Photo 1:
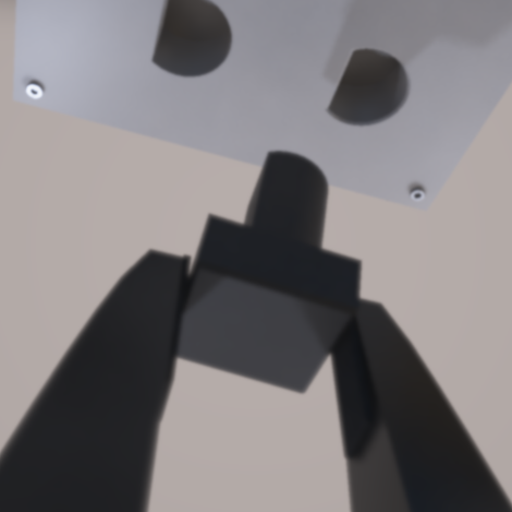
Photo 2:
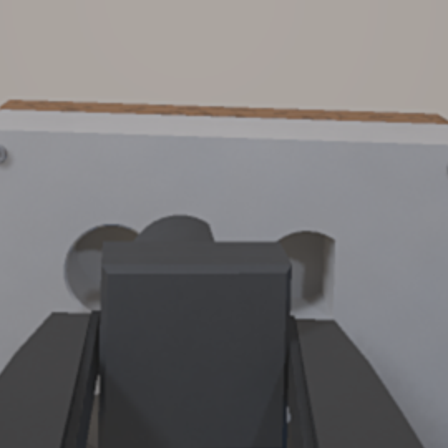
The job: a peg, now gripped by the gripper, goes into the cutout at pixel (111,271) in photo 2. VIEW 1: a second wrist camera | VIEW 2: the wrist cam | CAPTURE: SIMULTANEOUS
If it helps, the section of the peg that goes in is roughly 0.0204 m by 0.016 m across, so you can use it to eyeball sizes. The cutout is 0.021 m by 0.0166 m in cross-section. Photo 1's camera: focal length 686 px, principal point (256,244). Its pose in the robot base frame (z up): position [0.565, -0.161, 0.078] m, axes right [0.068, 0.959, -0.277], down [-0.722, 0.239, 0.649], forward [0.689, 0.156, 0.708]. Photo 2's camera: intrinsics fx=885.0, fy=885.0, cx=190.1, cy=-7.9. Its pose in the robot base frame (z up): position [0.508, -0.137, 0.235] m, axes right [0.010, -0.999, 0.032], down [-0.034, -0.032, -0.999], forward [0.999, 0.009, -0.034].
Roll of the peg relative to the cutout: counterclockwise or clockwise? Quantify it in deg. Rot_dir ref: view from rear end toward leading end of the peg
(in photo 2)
Counterclockwise, 1°

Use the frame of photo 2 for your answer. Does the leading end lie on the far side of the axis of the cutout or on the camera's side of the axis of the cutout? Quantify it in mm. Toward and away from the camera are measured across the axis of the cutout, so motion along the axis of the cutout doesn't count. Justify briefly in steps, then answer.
Photo 2: leading end at (178,266), cutout at (111,271)
Photo 1: leading end at (282,187), cutout at (363,88)
Let g be the gap along the axis, d the offset away from photo 2's camera, and s the offset to the right in photo 2
s ≈ 13.6 mm
In photo 2 it looks -4.3 mm out along the axis: 0.34 g + 0.93 d - 0.09 s = -4.3
In photo 1 it looks 19.5 mm out along the axis: 0.55 g - 0.69 d - 0.47 s = 19.5
Solving: g = 29.4 mm, d = -14.1 mm
So: Camera's side, 14.1 mm

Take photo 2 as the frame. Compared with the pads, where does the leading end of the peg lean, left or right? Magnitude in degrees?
Left, 5°
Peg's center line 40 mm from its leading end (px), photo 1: (255,330)
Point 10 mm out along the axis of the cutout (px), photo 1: (365,112)
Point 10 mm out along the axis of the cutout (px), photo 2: (107,287)
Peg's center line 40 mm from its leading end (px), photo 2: (194,357)
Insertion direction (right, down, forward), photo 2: [0.01, -0.03, 1.00]
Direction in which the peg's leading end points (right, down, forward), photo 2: [-0.07, -0.03, 1.00]
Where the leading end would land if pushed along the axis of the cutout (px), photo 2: (181,222)
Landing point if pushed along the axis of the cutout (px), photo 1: (287,110)

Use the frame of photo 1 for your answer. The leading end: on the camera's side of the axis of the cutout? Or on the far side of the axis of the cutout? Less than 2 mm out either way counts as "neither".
Far side

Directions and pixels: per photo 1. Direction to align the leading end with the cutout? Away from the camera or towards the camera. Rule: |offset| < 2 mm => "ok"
Towards

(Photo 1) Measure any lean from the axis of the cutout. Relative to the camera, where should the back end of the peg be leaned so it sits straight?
Away from the camera

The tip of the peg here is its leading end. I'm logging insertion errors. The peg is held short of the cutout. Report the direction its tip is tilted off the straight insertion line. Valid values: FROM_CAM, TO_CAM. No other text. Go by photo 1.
FROM_CAM
